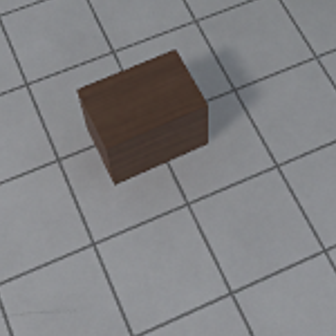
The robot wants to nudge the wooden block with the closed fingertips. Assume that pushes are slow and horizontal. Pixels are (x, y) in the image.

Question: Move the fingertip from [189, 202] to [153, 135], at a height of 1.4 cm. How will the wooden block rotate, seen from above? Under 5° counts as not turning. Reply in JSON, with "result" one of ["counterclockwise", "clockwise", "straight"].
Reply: {"result": "straight"}
